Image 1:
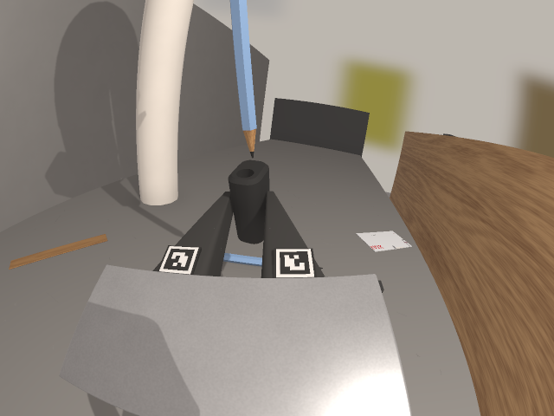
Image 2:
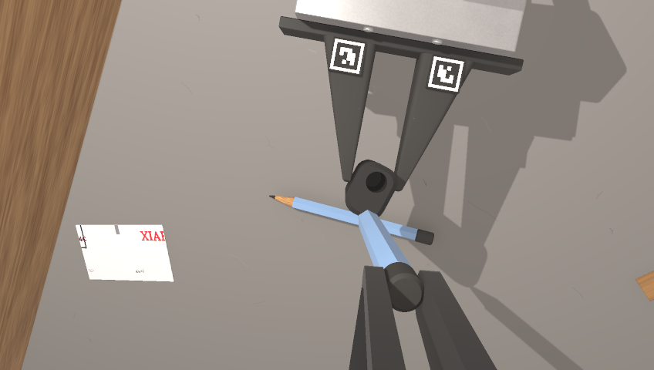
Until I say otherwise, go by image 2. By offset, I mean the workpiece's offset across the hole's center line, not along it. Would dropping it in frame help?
No
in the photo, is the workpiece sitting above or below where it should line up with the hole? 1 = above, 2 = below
2
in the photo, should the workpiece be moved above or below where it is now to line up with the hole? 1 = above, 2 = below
1
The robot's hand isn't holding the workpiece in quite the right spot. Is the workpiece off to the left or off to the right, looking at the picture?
It's off to the left.
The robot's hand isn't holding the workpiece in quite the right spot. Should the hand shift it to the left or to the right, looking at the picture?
It should shift it to the right.
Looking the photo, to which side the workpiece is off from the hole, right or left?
Left
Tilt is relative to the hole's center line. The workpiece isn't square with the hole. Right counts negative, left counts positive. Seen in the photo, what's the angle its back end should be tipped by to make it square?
2°
